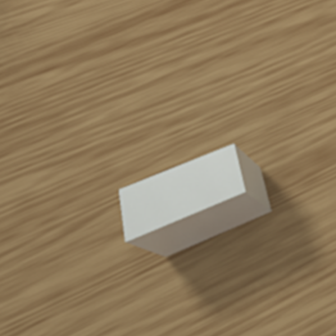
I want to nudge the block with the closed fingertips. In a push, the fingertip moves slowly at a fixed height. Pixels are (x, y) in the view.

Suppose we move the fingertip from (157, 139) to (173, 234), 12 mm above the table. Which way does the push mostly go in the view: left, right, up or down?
down

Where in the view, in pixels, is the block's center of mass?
(199, 201)

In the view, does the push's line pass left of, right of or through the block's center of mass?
Left of it

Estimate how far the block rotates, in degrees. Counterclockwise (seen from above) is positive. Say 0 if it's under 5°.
63
